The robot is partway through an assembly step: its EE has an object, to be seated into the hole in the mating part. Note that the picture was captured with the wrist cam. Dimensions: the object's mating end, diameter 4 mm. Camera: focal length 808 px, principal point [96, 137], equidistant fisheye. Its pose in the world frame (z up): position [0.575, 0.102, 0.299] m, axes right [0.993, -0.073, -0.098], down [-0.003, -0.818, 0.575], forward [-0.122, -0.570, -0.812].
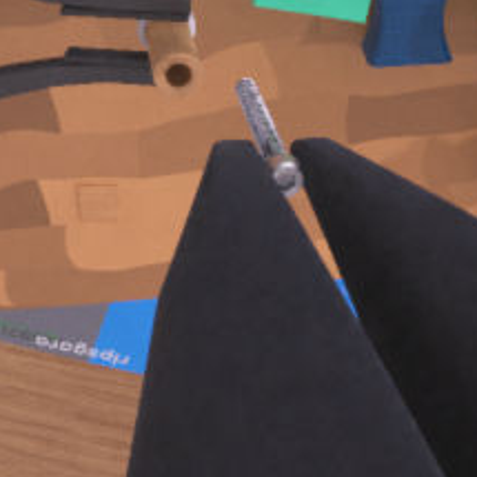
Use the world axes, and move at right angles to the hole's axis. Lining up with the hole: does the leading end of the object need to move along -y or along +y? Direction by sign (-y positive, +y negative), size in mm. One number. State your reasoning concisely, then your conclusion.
Move right ≈ -11.5 mm, along [0.96, 0.26, -0.13]
Move to the far side ≈ -1.5 mm, along [0.26, -0.96, 0.02]
y: -11.5 × 0.26 + -1.5 × -0.96 = -1.6 mm
Final answer: 1.6

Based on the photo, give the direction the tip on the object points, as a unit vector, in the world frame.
[-0.13, -0.09, -0.99]

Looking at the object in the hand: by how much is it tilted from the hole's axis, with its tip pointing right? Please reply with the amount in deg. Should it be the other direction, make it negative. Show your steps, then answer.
Tip at [245, 87]
30 mm back along its center line: [282, 174]
If it were straight, that would be at [280, 180]
The difference has a component of 3.4 px right
At about 6.55 px/mm, that's 3.4 / 6.55 = 0.5 mm
Its back end leans asin(0.5 / 30) = 1° that way, so its tip points left
Final answer: -1

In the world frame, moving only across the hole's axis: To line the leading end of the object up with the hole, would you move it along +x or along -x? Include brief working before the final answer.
Move right ≈ -11.5 mm, along [0.96, 0.26, -0.13]
Move to the far side ≈ -1.5 mm, along [0.26, -0.96, 0.02]
x: -11.5 × 0.96 + -1.5 × 0.26 = -11.4 mm
Final answer: -x

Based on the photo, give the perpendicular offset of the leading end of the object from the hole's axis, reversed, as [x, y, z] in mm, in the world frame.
[-11.3, -1.5, 1.5]

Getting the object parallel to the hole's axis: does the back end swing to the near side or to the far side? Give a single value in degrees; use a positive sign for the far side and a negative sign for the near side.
2

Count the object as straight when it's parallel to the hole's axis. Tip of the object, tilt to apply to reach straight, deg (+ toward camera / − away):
2°

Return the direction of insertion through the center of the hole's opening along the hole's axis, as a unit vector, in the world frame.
[-0.12, -0.06, -0.99]
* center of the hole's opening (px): [178, 76]
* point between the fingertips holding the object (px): [271, 149]
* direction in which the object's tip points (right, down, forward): [-0.03, -0.49, 0.87]

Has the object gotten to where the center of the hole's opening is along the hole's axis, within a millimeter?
no
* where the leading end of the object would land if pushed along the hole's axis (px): [237, 65]
